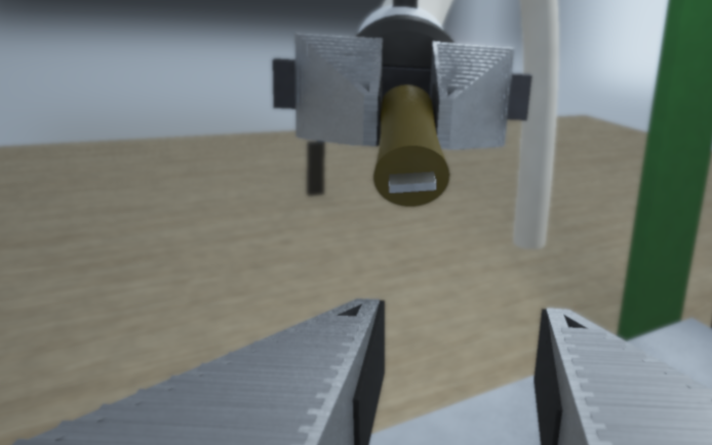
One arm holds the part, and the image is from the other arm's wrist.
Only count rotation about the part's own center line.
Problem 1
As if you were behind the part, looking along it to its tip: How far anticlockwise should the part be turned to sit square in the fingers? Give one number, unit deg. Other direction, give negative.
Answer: 6.0
